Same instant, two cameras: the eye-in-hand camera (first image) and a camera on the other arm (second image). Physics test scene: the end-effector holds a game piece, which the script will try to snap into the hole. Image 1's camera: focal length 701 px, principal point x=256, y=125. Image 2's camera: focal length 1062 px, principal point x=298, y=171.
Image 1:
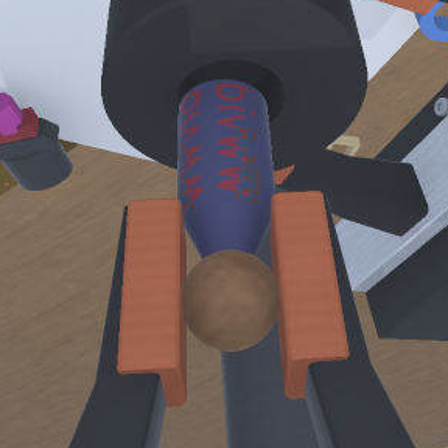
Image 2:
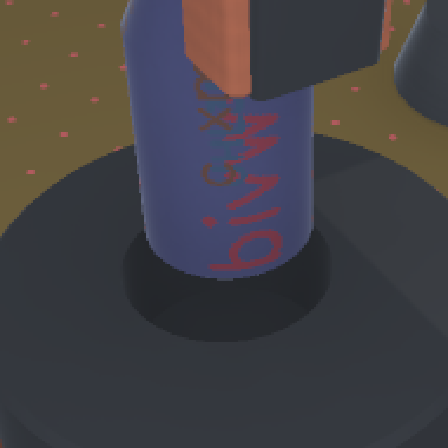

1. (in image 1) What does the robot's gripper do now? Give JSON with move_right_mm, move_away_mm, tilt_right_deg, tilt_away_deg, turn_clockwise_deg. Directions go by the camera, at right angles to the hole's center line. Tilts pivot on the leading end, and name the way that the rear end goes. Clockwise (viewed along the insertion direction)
{"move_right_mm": 1.4, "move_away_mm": 1.2, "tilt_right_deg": 0, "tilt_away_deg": 0, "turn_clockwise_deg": 0}
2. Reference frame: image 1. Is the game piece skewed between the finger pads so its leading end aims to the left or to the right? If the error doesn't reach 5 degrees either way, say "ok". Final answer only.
ok
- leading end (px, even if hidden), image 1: x=223, y=108
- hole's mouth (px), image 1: x=230, y=100
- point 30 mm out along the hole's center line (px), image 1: x=239, y=248
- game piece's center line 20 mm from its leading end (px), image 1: x=226, y=205
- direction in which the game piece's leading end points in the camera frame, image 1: [-0.06, -0.74, 0.67]
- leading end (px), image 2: x=229, y=225
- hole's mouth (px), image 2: x=227, y=264
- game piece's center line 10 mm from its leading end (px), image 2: x=224, y=134
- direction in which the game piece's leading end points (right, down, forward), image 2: [0.00, 0.80, 0.60]
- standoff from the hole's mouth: 3 mm
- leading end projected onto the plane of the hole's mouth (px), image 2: x=230, y=251
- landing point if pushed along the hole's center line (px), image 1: x=222, y=95
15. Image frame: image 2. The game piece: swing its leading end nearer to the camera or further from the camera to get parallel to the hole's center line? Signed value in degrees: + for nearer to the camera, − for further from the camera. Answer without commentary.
-0.4
